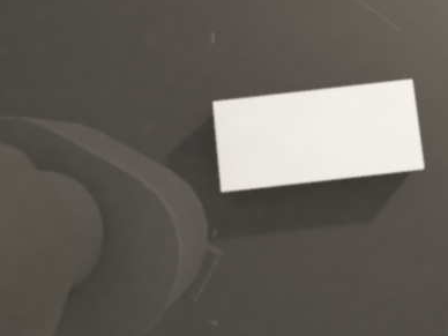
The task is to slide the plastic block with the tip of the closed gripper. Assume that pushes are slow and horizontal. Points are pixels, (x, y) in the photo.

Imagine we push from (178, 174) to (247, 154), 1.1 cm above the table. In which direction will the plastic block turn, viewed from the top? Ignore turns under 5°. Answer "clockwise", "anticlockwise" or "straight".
straight

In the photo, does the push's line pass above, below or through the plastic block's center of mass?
Through it

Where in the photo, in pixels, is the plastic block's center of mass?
(317, 135)

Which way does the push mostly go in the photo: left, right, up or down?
right
